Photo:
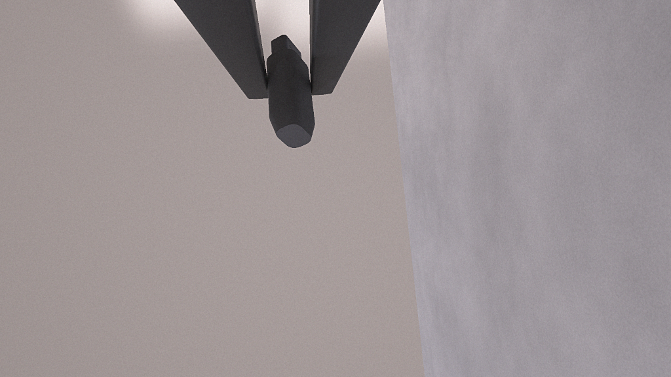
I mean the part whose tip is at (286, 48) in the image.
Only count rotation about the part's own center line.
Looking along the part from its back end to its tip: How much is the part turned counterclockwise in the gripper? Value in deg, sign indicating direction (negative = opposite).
30.1
